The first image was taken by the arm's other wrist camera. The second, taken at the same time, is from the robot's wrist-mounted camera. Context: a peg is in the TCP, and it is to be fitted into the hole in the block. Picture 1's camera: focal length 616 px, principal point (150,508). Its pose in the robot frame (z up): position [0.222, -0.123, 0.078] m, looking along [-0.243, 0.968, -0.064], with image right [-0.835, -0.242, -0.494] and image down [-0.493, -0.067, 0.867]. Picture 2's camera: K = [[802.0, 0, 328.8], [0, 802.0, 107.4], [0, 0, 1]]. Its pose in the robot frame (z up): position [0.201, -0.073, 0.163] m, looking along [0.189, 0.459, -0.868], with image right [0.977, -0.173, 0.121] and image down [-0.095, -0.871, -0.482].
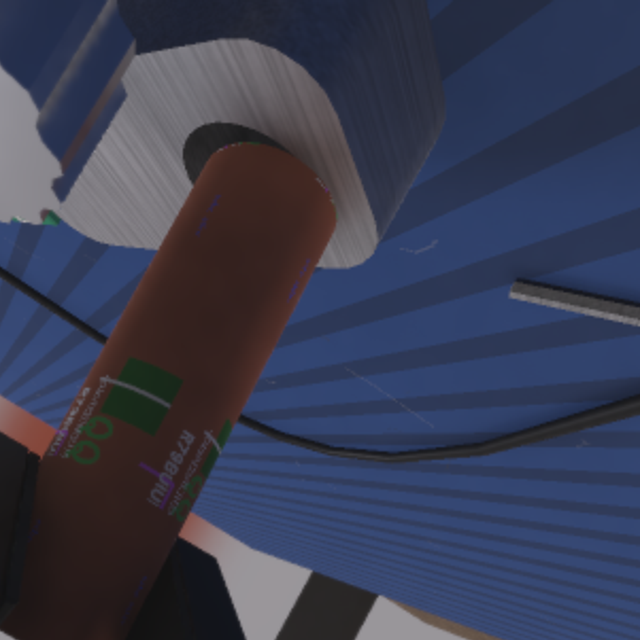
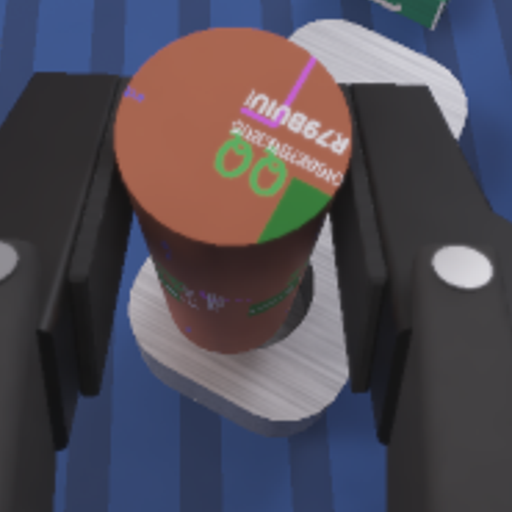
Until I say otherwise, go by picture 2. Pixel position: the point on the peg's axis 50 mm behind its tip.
(233,205)
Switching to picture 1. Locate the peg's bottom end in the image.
(267,203)
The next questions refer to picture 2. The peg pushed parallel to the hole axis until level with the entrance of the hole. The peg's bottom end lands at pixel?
(230,291)
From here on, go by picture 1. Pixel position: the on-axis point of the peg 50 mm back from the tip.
(116,486)
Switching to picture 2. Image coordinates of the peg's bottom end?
(230,289)
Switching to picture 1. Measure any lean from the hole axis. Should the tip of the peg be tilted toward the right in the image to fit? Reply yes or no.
yes
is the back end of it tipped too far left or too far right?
right
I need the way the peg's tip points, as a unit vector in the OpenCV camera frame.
[0.46, -0.88, 0.14]
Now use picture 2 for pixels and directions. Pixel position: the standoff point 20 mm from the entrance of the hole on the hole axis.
(252,244)
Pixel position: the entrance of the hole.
(247,281)
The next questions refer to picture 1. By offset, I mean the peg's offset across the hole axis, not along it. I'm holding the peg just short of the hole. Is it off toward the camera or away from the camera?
It's off toward the camera.
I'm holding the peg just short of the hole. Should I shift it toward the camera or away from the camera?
I should shift it away from the camera.
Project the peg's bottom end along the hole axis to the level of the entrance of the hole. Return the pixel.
(271,197)
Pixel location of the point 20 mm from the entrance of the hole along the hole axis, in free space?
(187,297)
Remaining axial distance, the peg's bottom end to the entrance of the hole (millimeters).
1.1 mm
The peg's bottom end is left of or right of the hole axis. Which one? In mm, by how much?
right, 3.4 mm
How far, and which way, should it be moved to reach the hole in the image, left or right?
3.4 mm left
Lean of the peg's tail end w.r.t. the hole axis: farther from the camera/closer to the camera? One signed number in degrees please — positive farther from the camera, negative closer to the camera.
-4
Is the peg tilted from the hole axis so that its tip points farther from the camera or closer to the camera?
farther
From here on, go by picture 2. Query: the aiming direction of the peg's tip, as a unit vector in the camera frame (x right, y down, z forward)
[-0.12, 0.41, 0.91]
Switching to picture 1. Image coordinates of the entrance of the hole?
(251,187)
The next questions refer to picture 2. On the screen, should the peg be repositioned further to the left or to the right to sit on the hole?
It should be repositioned further to the right.
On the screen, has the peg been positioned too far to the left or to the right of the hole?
It has been positioned too far to the left.
